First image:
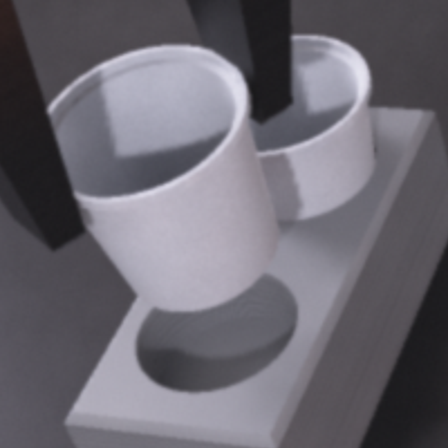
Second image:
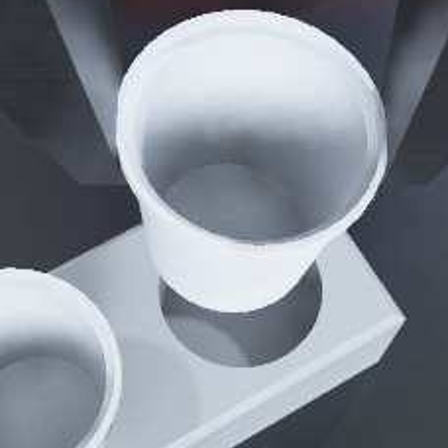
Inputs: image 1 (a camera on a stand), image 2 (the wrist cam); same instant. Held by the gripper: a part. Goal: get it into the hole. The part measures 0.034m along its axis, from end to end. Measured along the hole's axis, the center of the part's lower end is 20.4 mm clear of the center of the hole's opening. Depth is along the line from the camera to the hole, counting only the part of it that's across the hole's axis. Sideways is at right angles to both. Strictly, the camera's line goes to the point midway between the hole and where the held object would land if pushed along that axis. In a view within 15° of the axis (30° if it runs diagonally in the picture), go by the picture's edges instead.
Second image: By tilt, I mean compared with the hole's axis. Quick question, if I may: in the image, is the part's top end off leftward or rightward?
It is off 4° rightward.

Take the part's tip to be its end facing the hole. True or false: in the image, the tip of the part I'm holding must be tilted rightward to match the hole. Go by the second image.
True

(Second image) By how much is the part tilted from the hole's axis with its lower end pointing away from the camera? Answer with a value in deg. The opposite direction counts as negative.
-2

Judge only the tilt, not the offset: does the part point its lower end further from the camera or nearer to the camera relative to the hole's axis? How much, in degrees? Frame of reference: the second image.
Nearer, 2 degrees

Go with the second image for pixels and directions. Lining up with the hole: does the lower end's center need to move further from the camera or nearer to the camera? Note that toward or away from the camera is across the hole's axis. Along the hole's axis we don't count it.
Nearer
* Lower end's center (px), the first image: x=203, y=251
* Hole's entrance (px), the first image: x=216, y=328
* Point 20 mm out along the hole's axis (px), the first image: x=187, y=255
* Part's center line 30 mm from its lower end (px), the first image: x=148, y=137
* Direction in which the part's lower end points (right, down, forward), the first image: [0.16, 0.70, 0.70]
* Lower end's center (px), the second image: x=230, y=234
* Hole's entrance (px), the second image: x=240, y=288
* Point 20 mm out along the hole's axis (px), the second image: x=244, y=247
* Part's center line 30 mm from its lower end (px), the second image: x=250, y=142
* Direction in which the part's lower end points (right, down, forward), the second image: [-0.12, 0.31, 0.94]
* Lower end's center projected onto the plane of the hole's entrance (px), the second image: x=227, y=278
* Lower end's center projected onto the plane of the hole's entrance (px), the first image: x=233, y=326

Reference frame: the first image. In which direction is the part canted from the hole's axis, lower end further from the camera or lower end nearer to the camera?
Further

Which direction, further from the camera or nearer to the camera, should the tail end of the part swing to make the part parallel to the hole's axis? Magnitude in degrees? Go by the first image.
Further, 3 degrees
